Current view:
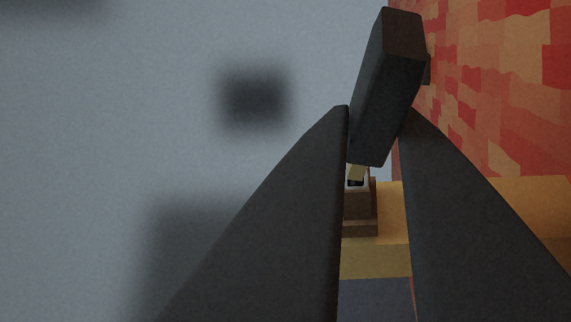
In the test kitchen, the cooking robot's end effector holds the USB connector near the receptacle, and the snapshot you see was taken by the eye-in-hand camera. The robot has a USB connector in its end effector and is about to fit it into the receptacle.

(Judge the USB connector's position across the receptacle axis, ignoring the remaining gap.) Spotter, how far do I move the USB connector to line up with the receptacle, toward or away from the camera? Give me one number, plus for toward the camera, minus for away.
-3 mm
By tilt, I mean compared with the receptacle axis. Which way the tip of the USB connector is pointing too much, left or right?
It points too much to the left.
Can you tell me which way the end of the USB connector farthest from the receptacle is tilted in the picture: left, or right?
Right
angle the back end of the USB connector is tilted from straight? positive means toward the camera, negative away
+13°
